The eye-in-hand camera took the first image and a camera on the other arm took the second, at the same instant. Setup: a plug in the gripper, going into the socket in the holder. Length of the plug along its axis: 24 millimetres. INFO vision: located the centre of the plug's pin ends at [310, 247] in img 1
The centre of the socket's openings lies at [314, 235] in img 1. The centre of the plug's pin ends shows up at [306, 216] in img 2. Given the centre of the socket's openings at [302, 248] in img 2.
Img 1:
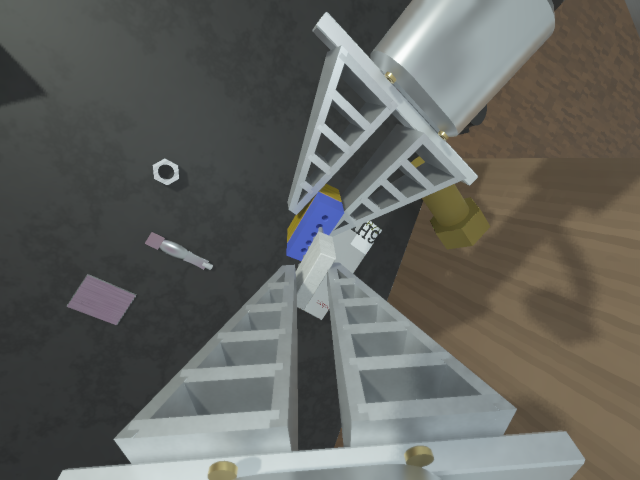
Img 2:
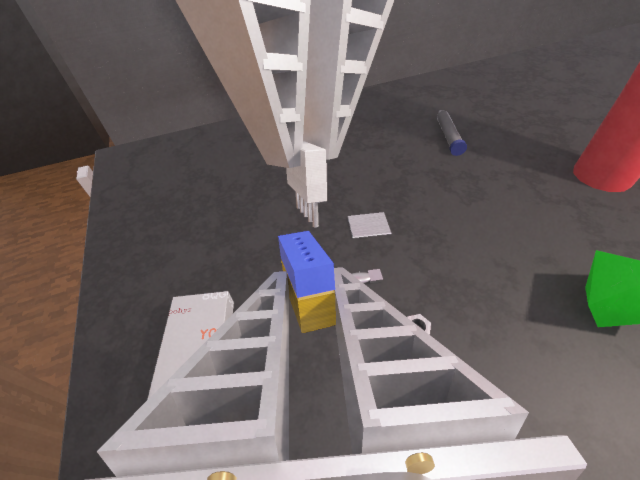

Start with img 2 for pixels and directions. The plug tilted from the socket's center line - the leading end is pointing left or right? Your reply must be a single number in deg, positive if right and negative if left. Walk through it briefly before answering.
Leading end at [306, 216]
20 mm back along its center line: [303, 156]
If it were straight, that would be at [300, 156]
The difference has a component of 2.7 px right
At about 3.14 px/mm, that's 2.7 / 3.14 = 0.9 mm
Its tail end leans asin(0.9 / 20) = 3° that way, so its leading end points left
Answer: -3

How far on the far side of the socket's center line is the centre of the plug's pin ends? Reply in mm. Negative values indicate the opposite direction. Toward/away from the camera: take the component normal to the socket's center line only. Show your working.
Img 2: leading end at [306, 216], socket at [302, 248]
Img 1: leading end at [310, 247], socket at [314, 235]
Let g be the gap along the axis, d the offset away from img 2's camera, and s the offset to the right in img 2
s ≈ 2.7 mm
In img 2 it looks 10.7 mm out along the axis: 0.92 g + 0.38 d = 10.7
In img 1 it looks -2.2 mm across the axis (right is positive): -0.69 d - 0.73 s = -2.2
Solving: g = 11.5 mm, d = 0.3 mm
Answer: 0.3

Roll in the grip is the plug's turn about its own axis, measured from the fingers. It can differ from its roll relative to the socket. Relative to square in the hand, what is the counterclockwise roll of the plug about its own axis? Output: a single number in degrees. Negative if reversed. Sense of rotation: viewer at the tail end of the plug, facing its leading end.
-28

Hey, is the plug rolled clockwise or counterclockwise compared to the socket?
Counterclockwise

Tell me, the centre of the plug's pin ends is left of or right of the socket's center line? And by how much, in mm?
Right, 2.7 mm

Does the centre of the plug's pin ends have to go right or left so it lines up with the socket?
Left
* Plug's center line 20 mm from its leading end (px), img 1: [311, 276]
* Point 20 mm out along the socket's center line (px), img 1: [316, 262]
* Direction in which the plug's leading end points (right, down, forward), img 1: [-0.06, -0.53, 0.85]
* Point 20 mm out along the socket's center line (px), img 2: [296, 192]
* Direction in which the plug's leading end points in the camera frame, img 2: [0.03, 0.91, 0.41]
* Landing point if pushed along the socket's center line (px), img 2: [309, 246]
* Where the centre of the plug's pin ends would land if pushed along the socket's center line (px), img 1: [309, 232]

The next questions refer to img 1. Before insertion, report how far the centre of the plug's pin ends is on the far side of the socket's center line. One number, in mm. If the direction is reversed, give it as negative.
-1.5

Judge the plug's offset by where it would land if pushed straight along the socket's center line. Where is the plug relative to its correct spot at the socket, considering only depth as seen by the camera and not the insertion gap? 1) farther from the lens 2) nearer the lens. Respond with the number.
2

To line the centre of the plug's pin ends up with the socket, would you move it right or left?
Right

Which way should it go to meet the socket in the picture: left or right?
Right
